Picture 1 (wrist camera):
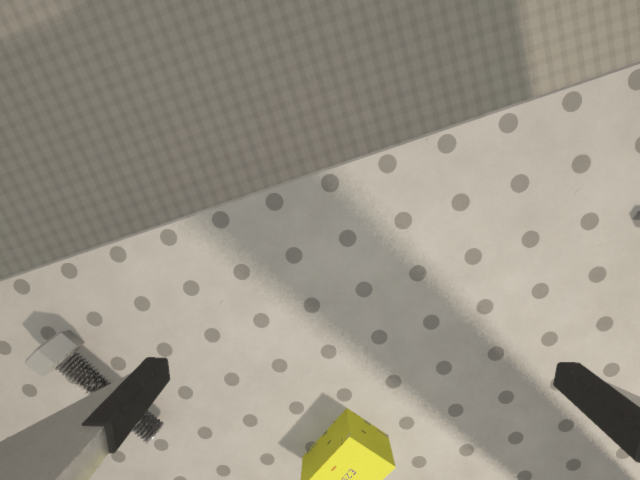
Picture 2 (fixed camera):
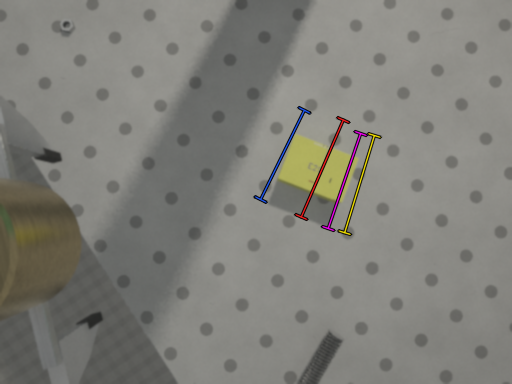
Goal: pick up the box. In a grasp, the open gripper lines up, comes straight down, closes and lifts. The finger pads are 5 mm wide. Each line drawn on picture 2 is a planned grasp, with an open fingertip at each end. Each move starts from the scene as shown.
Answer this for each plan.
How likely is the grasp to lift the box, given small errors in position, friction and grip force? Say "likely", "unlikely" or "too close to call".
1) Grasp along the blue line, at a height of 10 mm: unlikely
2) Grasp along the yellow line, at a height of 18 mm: unlikely
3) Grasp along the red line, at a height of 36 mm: unlikely
